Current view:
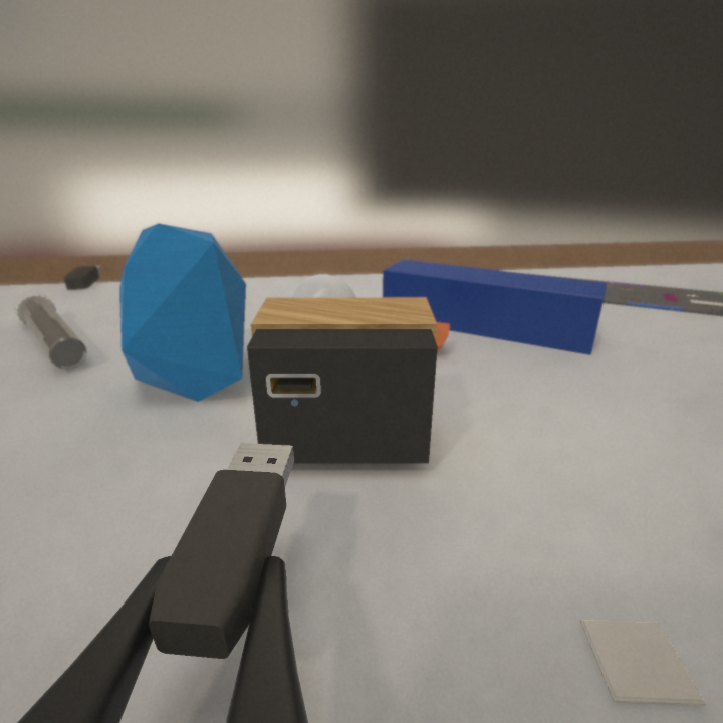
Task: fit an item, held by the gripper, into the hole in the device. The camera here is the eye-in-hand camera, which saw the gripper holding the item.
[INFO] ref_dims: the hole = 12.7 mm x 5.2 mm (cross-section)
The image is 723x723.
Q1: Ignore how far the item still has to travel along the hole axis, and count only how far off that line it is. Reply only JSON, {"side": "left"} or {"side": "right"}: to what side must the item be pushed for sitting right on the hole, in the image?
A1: {"side": "right"}
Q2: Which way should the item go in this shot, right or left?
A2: It should go right.
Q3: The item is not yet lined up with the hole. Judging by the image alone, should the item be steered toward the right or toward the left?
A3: Toward the right
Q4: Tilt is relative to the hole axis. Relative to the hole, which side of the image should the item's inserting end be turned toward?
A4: Left
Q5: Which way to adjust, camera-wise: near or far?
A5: Near.
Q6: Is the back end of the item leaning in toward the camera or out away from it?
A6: away
